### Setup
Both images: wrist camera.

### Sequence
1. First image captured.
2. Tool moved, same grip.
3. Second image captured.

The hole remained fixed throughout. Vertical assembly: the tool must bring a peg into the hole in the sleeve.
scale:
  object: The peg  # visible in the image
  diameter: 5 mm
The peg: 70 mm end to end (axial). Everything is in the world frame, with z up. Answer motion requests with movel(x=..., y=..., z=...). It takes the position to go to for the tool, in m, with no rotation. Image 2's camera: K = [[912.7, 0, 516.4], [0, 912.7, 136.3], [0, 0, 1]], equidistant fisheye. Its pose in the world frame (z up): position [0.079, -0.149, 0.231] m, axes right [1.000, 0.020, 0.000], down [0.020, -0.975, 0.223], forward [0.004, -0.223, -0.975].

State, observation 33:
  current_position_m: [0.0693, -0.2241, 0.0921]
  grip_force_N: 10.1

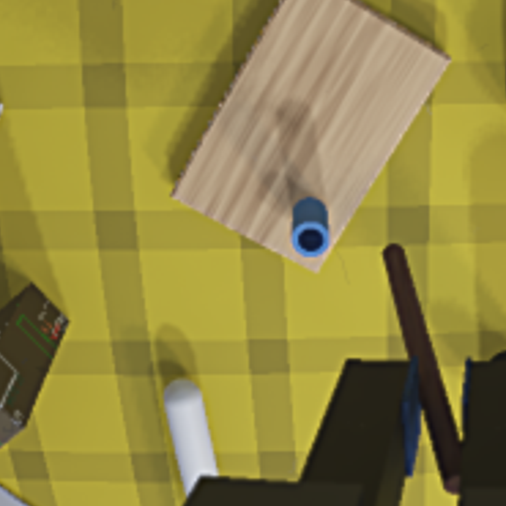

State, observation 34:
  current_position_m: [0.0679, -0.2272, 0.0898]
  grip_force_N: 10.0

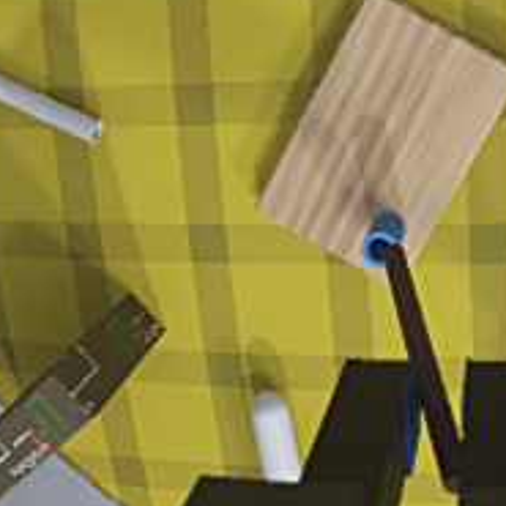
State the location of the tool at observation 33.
[0.0693, -0.2241, 0.0921]
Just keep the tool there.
movel(x=0.0679, y=-0.2272, z=0.0898)
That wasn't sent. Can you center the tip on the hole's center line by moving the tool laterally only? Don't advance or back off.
movel(x=0.0615, y=-0.2351, z=0.0898)
